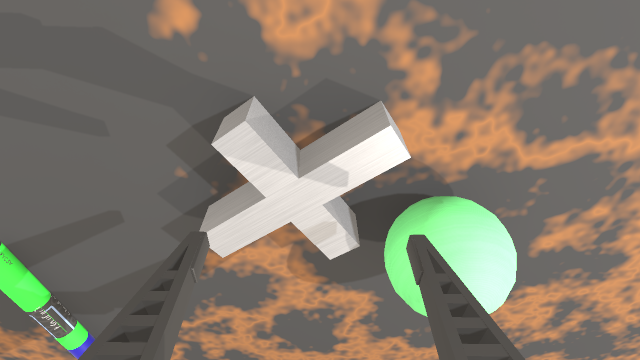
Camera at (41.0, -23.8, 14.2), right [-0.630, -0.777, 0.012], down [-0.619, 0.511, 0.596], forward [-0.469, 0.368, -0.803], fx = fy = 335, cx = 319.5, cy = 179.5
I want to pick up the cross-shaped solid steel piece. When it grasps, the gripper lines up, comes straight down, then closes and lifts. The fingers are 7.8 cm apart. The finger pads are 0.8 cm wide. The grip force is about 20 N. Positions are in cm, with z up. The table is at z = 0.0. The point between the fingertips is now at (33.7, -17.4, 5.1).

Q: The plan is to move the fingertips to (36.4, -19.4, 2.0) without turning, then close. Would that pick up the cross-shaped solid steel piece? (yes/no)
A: no

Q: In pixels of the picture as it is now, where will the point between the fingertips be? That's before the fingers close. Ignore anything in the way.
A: (303, 126)

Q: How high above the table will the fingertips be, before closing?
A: 2.0 cm
